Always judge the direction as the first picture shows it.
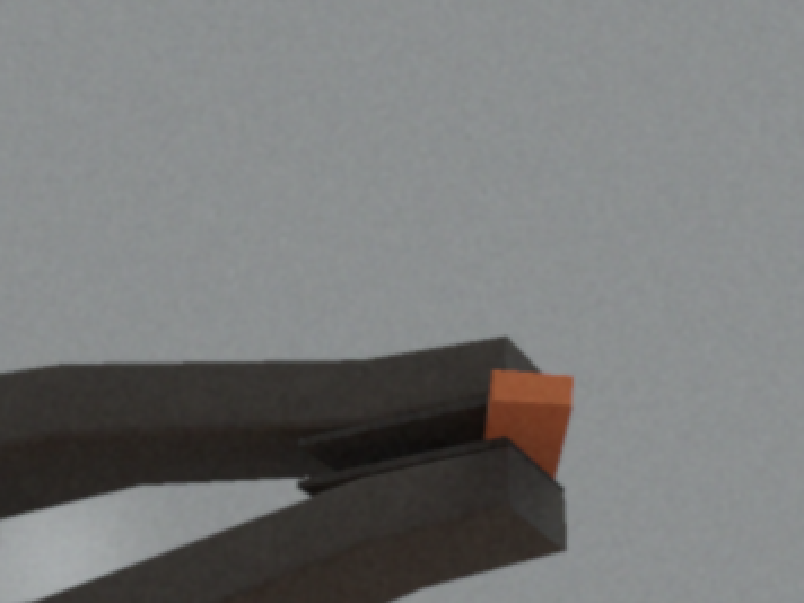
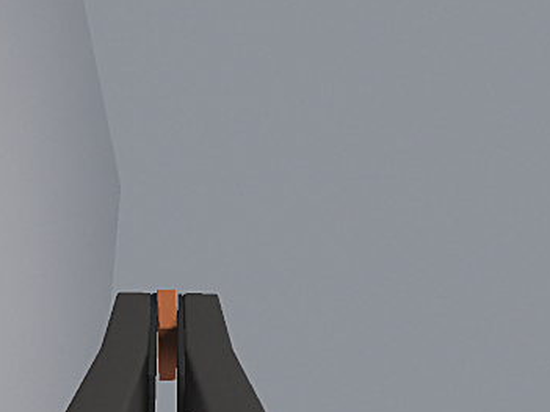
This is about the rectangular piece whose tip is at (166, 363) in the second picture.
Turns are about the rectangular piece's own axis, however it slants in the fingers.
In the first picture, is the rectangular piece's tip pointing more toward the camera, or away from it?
Toward
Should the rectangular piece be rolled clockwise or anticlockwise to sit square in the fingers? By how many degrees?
Anticlockwise, 4 degrees
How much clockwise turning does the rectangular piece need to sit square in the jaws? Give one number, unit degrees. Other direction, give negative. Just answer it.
-4
